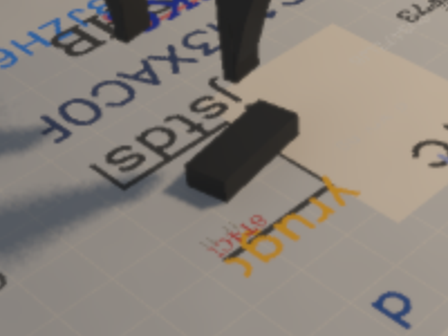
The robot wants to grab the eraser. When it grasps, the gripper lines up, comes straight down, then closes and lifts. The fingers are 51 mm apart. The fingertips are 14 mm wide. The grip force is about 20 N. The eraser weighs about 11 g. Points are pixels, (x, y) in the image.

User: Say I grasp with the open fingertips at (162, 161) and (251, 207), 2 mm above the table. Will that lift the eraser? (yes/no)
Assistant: yes
